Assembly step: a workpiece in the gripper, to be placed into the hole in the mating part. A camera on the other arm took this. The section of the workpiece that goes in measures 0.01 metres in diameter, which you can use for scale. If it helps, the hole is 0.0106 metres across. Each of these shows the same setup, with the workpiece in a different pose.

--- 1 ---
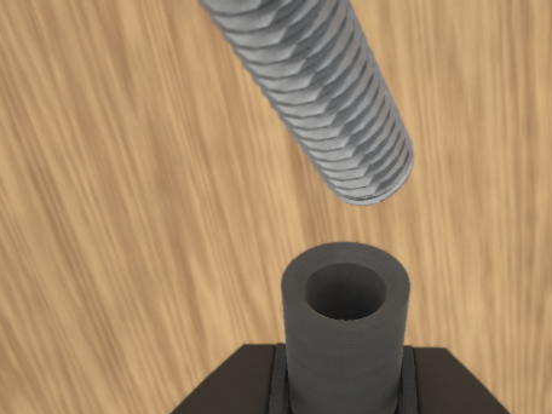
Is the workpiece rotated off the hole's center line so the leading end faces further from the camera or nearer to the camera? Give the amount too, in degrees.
further, 22 degrees
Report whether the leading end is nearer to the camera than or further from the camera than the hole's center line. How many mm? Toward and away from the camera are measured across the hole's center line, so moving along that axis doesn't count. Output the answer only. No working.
nearer, 0.9 mm
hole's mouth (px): [345, 283]
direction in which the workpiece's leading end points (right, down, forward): [0.35, 0.30, 0.89]

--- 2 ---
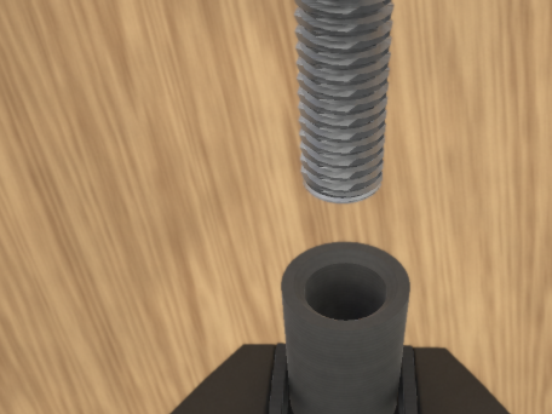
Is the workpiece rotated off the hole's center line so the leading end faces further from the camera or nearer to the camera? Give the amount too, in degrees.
0 degrees
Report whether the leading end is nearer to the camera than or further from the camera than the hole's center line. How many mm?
further, 6.7 mm
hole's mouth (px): [345, 283]
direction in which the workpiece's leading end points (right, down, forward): [-0.01, 0.65, 0.76]

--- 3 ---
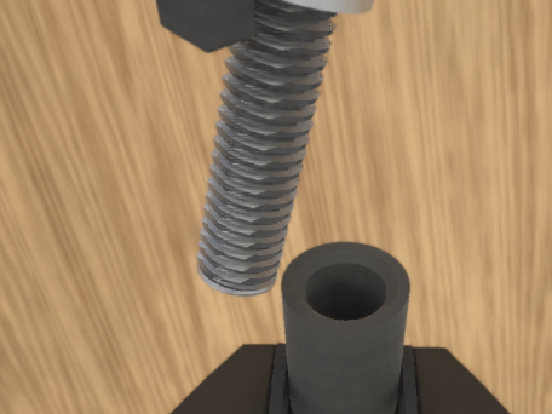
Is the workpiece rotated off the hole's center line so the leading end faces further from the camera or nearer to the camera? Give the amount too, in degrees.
nearer, 9 degrees
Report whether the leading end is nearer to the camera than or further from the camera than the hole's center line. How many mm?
nearer, 0.4 mm
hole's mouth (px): [345, 283]
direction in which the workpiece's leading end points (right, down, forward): [-0.26, 0.75, 0.62]

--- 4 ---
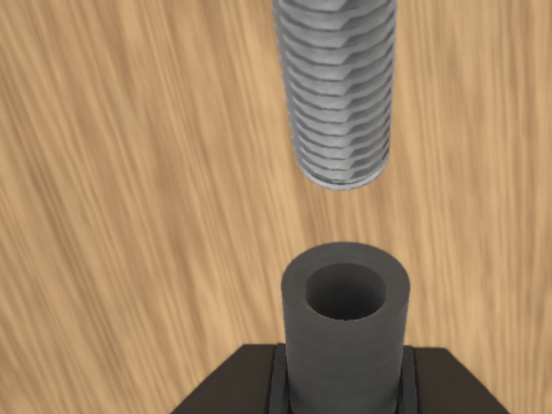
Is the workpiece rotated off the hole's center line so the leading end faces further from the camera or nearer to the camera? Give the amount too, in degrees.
further, 19 degrees
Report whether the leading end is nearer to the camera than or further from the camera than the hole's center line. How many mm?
nearer, 1.4 mm
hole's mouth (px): [345, 283]
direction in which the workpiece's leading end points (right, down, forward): [0.03, 0.36, 0.93]

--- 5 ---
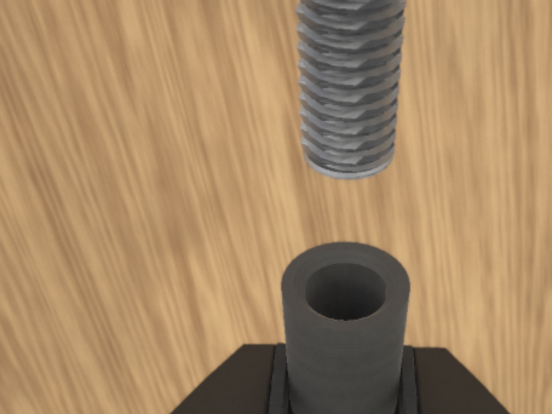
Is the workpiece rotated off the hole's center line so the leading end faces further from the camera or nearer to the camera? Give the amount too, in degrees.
0 degrees
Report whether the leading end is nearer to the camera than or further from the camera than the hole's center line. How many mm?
0.0 mm
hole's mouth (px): [345, 283]
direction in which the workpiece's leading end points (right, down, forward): [-0.01, 0.65, 0.76]

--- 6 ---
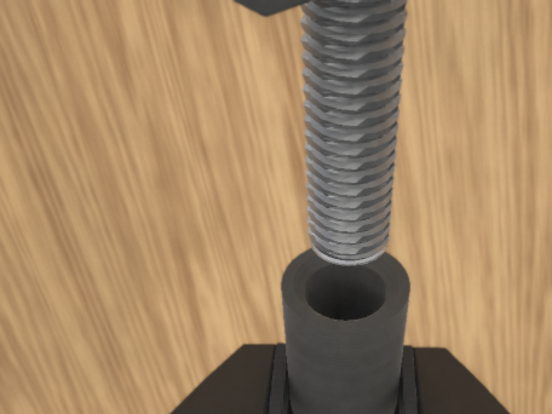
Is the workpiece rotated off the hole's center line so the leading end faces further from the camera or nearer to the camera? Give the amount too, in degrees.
0 degrees
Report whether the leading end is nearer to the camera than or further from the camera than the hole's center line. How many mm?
further, 1.6 mm
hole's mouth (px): [345, 283]
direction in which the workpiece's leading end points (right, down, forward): [-0.01, 0.65, 0.76]

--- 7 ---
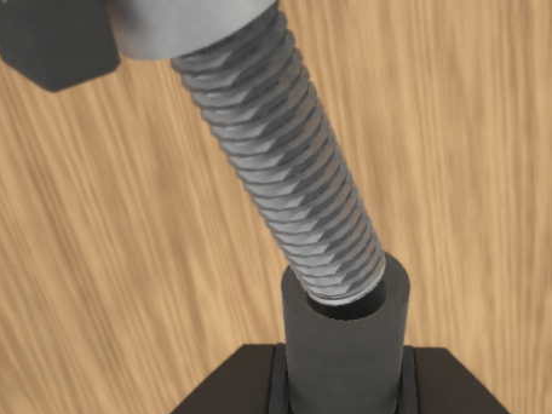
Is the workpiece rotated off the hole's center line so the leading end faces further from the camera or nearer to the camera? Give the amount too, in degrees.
further, 6 degrees
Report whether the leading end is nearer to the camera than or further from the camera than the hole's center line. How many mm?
nearer, 6.0 mm
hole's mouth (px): [345, 283]
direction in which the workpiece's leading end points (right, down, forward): [0.32, 0.54, 0.78]
